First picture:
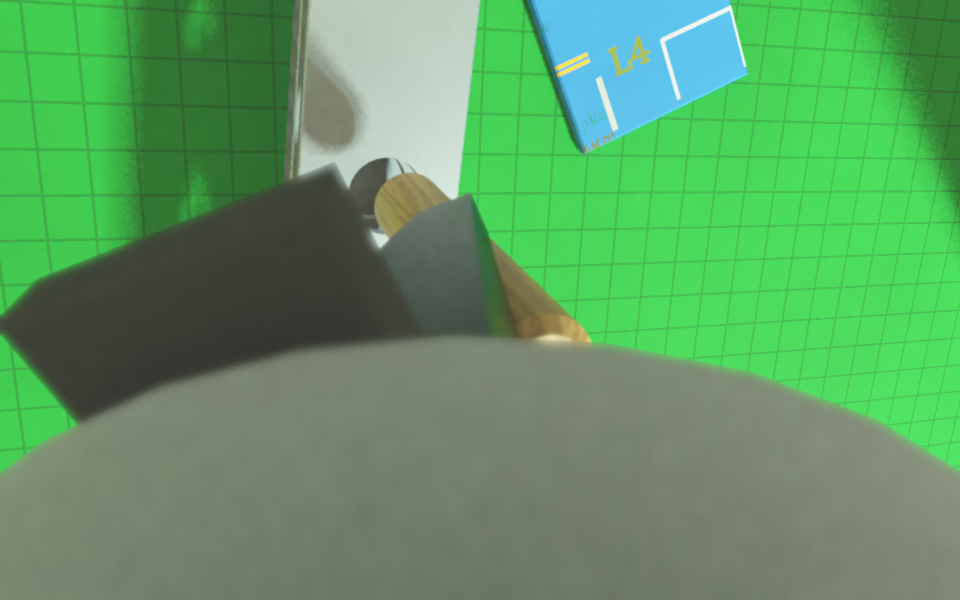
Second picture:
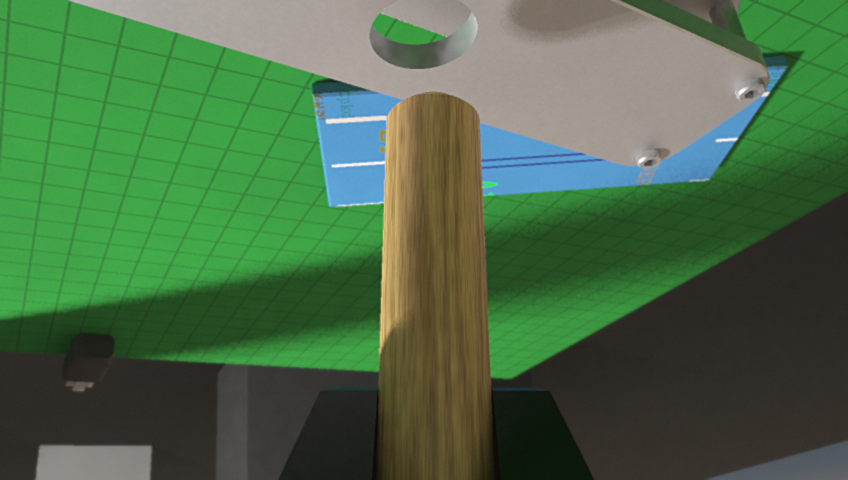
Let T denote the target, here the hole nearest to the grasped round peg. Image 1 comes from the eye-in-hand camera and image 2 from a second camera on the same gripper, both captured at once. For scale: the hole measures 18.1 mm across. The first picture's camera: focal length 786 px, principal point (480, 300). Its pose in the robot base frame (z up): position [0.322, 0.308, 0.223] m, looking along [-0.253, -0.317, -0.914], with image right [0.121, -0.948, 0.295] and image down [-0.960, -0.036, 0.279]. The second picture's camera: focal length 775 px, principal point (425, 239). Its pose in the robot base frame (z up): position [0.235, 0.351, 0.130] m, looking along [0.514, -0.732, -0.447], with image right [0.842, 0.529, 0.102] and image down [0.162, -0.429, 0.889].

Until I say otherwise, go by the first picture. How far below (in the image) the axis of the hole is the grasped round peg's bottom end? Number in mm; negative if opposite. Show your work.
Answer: Tip at (406, 204), hole at (386, 196)
Gap along the axis ≈ 15.0 mm
Pushed straight in, it lands at (393, 193)
Its miss has a component of 3.0 px toward the top of the picture
Scale that way ≈ 4.27 px/mm
Offset = 3.0 / 4.27 = 0.7 mm
Answer: -0.7
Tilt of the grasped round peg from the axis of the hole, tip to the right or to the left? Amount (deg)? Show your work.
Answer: Tip at (406, 204)
10 mm back along its center line: (417, 217)
If it were straight, that would be at (416, 212)
The difference has a component of 0.6 px to the right
At about 4.79 px/mm, that's 0.6 / 4.79 = 0.1 mm
Its rear end leans asin(0.1 / 10) = 1° that way, so its tip points to the left
Answer: Left, 1 degree
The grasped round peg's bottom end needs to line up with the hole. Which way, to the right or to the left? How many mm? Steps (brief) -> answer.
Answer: Tip at (406, 204), hole at (386, 196)
Gap along the axis ≈ 15.0 mm
Pushed straight in, it lands at (393, 193)
Its miss has a component of 6.4 px to the right
Scale that way ≈ 4.24 px/mm
Offset = 6.4 / 4.24 = 1.5 mm
Answer: Left, 1.5 mm
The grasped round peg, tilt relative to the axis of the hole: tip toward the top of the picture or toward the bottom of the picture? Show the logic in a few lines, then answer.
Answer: Tip at (406, 204)
10 mm back along its center line: (417, 217)
If it were straight, that would be at (416, 212)
The difference has a component of 5.1 px toward the bottom of the picture
At about 4.83 px/mm, that's 5.1 / 4.83 = 1.1 mm
Its rear end leans asin(1.1 / 10) = 6° that way, so its tip points toward the top of the picture
Answer: Up
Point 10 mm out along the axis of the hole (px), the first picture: (395, 203)
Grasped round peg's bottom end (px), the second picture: (433, 113)
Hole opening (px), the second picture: (423, 34)
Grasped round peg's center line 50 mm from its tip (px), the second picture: (435, 424)
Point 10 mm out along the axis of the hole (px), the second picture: (429, 81)
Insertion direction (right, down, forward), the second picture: [-0.10, -0.89, 0.45]
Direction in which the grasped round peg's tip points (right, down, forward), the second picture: [0.00, -0.88, 0.48]
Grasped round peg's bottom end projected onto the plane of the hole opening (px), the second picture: (423, 40)
